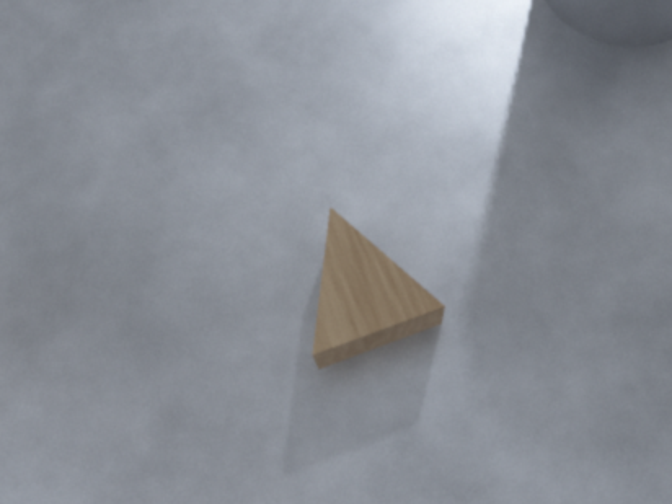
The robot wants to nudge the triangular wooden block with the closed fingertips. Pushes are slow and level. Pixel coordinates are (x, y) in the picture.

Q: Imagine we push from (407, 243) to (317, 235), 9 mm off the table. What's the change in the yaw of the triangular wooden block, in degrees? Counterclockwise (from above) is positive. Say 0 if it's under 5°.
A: 22
